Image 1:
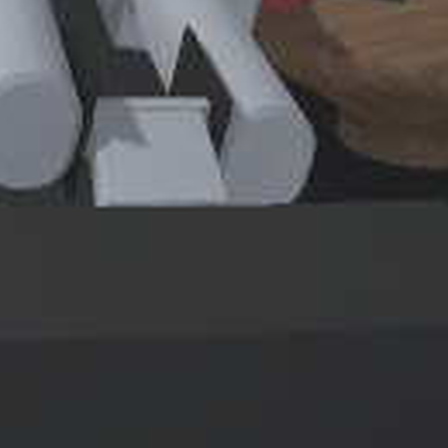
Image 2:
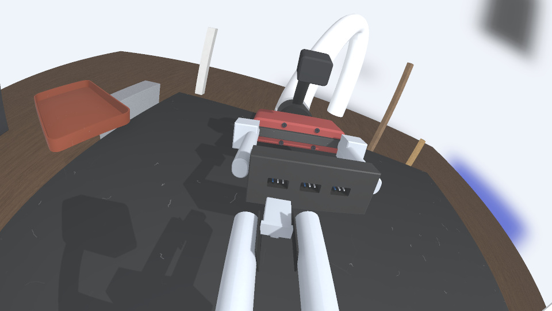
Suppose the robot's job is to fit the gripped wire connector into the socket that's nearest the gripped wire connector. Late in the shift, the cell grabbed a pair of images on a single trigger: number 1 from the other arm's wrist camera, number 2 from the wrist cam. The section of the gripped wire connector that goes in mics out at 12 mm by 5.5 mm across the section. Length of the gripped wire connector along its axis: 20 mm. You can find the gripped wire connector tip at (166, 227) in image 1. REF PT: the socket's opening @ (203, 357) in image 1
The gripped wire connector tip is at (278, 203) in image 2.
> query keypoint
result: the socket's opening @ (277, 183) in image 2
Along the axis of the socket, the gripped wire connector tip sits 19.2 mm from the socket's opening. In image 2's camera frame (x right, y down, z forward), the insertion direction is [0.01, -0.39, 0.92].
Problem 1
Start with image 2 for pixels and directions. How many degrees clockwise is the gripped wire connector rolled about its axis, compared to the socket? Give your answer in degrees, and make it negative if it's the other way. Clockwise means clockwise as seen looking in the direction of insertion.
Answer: 1

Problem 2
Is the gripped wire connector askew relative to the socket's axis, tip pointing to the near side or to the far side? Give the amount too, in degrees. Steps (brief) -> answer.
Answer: If it were straight, the gripped wire connector would be seen about 36° from end-on
It's seen about 35° from end-on
Its back end leans 36 - 35 = 1° to the near side, so its tip points to the far side
=> far side, 1°

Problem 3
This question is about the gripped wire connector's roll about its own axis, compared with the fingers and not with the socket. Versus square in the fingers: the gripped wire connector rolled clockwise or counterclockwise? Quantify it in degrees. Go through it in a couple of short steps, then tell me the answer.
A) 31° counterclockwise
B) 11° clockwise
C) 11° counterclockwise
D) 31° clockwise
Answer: Across its tip, its midline runs from (266, 201) to (290, 205)
Square in the fingers, that would run from (265, 202) to (290, 203)
So it's rolled about 11° clockwise
=> B

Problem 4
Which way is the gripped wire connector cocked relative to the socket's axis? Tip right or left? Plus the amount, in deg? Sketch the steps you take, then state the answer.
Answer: Tip at (278, 203)
20 mm back along its center line: (276, 230)
If it were straight, that would be at (278, 231)
The difference has a component of 2.0 px left
At about 2.43 px/mm, that's 2.0 / 2.43 = 0.8 mm
Its back end leans asin(0.8 / 20) = 2° that way, so its tip points right
=> right, 2°
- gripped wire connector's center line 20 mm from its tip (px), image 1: (143, 124)
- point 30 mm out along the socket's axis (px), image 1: (149, 168)
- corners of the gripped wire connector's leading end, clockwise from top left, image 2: (266, 196), (291, 200), (288, 209), (265, 205)
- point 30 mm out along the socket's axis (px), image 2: (277, 217)
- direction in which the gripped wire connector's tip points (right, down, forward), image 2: [0.05, -0.38, 0.92]
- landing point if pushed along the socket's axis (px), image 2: (278, 183)
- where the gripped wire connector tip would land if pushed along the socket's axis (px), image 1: (203, 357)
